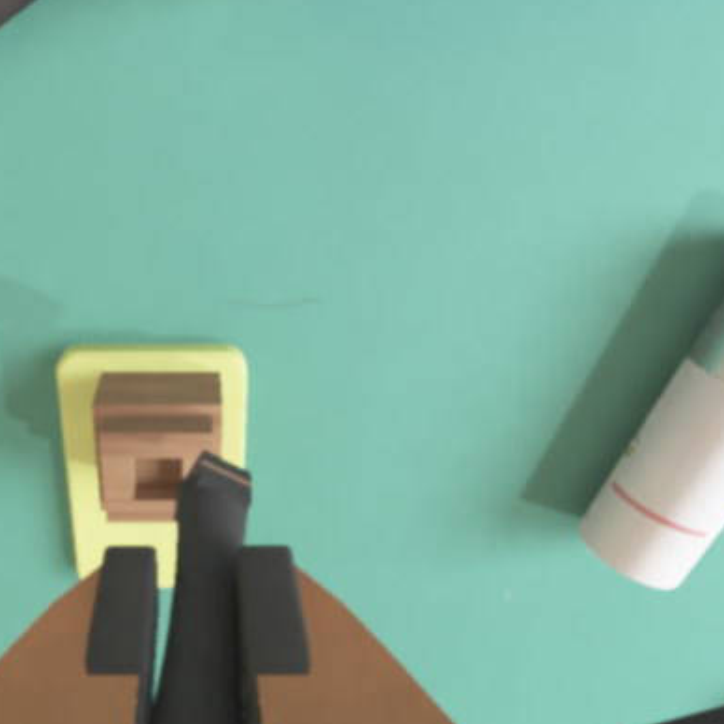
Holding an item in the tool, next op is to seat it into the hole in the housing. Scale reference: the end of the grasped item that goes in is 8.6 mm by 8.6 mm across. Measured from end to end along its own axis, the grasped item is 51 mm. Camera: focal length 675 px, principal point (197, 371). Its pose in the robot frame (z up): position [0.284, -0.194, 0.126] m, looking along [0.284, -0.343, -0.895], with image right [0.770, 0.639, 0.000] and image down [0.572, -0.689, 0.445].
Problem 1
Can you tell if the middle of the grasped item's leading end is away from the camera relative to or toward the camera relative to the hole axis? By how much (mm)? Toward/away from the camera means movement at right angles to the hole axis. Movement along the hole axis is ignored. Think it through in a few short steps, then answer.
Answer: Tip at (214, 478), hole at (157, 479)
Gap along the axis ≈ 11.7 mm
Pushed straight in, it lands at (212, 439)
Its miss has a component of 42.0 px toward the camera
Scale that way ≈ 4.71 px/mm
Offset = 42.0 / 4.71 = 8.9 mm
Answer: 8.9 mm toward
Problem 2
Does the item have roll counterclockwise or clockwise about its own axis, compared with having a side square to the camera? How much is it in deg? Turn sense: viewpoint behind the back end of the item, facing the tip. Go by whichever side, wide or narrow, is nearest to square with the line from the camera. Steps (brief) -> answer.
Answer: Across its tip, its midline runs from (191, 467) to (236, 489)
Square to the camera, that would run from (188, 476) to (239, 480)
So it's rolled about 26° clockwise
Answer: 26° clockwise
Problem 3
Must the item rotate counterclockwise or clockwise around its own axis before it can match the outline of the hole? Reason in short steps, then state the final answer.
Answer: Across its tip, its midline runs from (191, 467) to (236, 489)
Matched to the hole, that would run from (188, 477) to (240, 479)
So it's rolled about 28° clockwise
Answer: counterclockwise
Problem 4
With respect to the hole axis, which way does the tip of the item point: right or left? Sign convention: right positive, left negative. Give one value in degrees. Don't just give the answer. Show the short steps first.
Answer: Tip at (214, 478)
30 mm back along its center line: (204, 627)
If it were straight, that would be at (219, 626)
The difference has a component of 15.4 px left
At about 8.35 px/mm, that's 15.4 / 8.35 = 1.8 mm
Its back end leans asin(1.8 / 30) = 3° that way, so its tip points right
Answer: 3
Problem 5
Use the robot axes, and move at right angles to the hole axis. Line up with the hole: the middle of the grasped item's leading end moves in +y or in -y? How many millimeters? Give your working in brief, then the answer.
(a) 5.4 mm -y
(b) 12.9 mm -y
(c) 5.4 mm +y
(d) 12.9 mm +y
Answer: Move right ≈ -9.6 mm, along [0.79, 0.61, 0.00]
Move away from the camera ≈ 8.9 mm, along [0.61, -0.79, 0.00]
y: -9.6 × 0.61 + 8.9 × -0.79 = -12.9 mm
Answer: b
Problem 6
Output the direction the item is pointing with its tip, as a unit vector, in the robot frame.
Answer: [0.04, 0.05, -1.00]
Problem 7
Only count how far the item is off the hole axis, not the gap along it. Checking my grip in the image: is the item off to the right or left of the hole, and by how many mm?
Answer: Right, 9.6 mm
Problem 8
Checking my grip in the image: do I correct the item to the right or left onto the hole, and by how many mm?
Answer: Left, 9.6 mm
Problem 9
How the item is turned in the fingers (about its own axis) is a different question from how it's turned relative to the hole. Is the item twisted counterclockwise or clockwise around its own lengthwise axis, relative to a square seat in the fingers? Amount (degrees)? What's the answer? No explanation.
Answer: 28° clockwise
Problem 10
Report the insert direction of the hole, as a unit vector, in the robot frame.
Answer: [0.00, 0.00, -1.00]
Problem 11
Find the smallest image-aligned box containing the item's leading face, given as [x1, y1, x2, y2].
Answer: [179, 449, 249, 506]
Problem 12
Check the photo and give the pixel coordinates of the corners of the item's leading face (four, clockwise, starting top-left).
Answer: (204, 449), (249, 471), (224, 506), (179, 486)
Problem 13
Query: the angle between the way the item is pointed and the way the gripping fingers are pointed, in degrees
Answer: 4
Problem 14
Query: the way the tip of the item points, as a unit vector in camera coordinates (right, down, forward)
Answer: [0.06, -0.45, 0.89]
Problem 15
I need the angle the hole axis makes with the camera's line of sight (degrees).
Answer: 36
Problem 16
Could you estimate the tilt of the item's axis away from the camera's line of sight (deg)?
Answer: 36
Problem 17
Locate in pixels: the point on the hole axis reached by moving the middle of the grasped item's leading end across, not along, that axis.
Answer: (153, 521)
